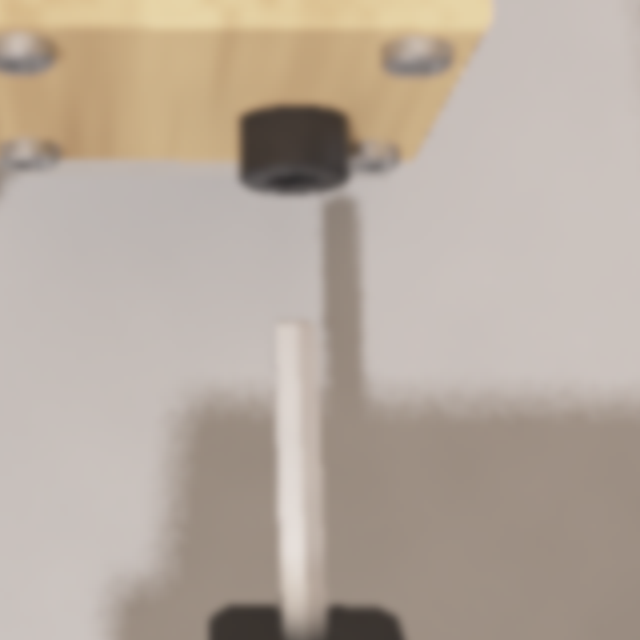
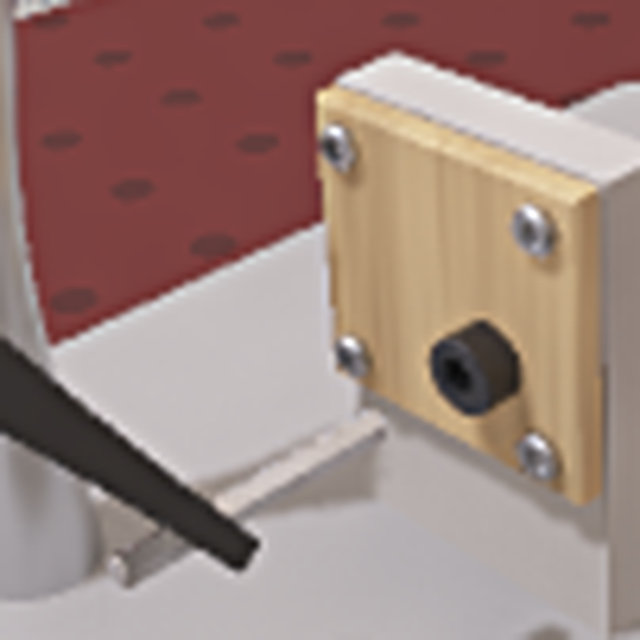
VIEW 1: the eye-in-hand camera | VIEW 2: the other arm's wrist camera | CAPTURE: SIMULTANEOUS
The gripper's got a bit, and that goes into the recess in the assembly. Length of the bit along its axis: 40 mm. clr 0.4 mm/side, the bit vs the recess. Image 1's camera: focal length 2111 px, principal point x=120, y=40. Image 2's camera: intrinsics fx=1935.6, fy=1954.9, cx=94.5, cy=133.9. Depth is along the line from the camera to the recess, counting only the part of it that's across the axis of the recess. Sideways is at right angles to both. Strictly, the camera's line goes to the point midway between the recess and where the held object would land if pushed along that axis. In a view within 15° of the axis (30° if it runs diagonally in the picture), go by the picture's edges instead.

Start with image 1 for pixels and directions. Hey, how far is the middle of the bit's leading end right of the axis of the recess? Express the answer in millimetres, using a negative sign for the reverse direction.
-0.3
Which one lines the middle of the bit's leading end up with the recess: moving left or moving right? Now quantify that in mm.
0.3 mm right
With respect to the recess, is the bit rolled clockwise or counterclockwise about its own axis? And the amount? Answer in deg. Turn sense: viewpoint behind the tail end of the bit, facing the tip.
Unclear from this view: somewhere between 29° clockwise and 12° counterclockwise. I'd look again from closer, or from another side.
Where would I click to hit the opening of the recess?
x=294, y=182
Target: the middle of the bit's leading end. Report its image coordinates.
x=294, y=323
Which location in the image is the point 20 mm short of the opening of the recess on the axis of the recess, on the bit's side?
x=300, y=395
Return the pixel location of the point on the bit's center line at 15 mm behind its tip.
x=299, y=489
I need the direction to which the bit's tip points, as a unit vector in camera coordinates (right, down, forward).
[0.00, -0.95, 0.32]
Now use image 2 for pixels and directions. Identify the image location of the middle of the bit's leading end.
x=377, y=424
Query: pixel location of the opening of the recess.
x=457, y=379
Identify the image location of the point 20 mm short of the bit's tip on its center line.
x=253, y=496
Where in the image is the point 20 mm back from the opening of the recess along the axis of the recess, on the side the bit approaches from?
x=339, y=447
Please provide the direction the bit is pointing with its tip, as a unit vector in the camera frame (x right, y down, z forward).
[0.80, -0.34, 0.50]
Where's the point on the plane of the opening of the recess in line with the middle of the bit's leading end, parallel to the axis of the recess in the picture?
x=455, y=379
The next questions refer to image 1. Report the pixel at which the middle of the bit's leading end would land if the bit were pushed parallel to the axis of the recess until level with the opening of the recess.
x=291, y=183
